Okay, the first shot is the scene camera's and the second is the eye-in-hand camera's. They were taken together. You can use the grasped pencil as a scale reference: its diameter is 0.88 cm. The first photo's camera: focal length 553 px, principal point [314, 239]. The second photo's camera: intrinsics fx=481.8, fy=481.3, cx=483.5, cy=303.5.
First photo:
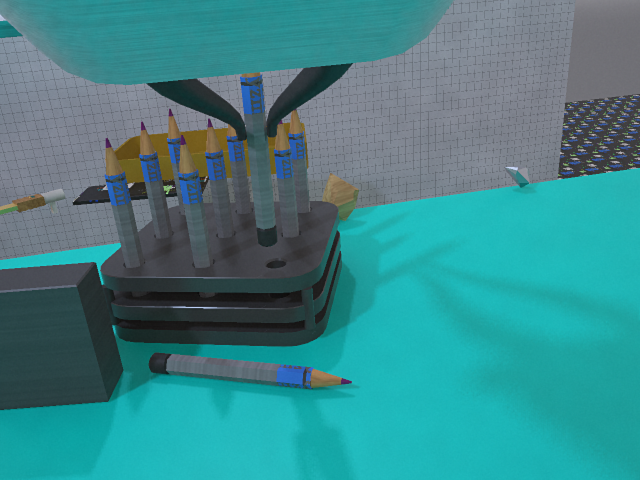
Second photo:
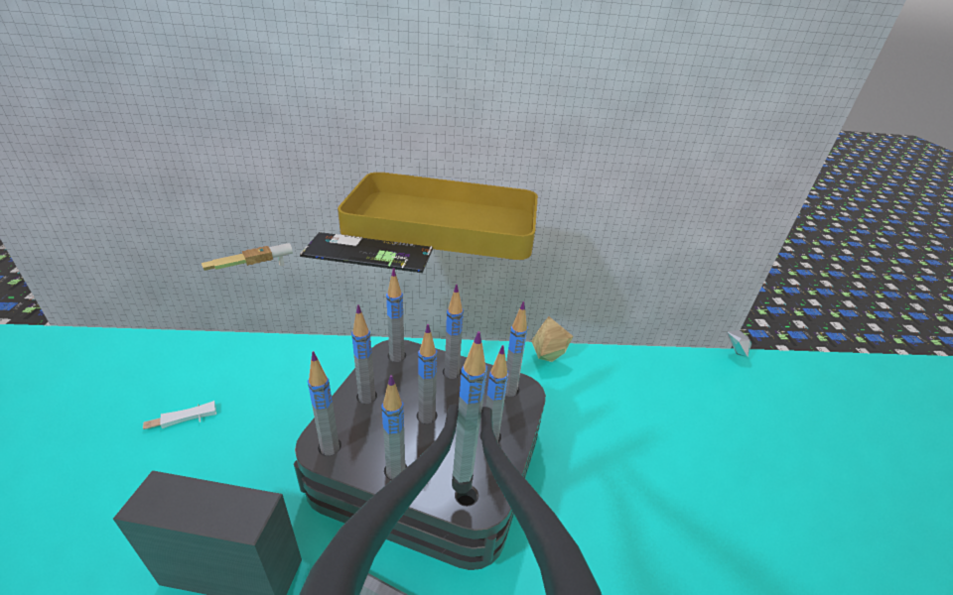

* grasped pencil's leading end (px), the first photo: [268, 243]
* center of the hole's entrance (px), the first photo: [276, 263]
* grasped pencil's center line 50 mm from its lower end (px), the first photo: [256, 133]
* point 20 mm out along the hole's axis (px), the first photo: [271, 222]
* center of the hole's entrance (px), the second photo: [466, 495]
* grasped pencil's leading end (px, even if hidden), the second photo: [461, 485]
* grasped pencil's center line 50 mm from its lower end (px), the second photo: [470, 410]
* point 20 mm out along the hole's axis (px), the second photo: [469, 468]
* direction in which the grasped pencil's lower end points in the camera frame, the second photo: [-0.09, 0.78, 0.62]
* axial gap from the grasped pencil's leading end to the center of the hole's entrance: 11 mm
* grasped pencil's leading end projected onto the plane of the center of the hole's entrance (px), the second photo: [460, 500]
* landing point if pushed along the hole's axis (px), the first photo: [270, 266]
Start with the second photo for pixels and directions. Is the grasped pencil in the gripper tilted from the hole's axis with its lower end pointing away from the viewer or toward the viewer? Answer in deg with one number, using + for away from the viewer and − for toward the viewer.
3
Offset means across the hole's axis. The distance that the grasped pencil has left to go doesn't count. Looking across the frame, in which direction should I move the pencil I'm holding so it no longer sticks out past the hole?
To the right.
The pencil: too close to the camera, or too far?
Too close
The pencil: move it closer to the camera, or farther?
Farther
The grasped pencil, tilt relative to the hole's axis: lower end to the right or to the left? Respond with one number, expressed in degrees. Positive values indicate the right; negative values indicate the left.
-1
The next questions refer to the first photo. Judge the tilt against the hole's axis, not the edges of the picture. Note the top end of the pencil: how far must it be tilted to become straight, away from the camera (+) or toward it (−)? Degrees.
3°
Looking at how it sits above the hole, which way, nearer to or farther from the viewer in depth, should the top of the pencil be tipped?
Away from the viewer
